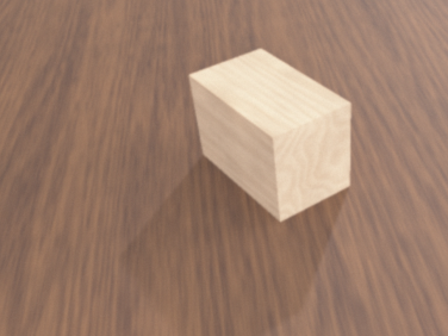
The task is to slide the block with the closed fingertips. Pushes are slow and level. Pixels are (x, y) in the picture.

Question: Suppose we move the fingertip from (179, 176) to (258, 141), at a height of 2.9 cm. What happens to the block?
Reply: It slides along with almost no turn.
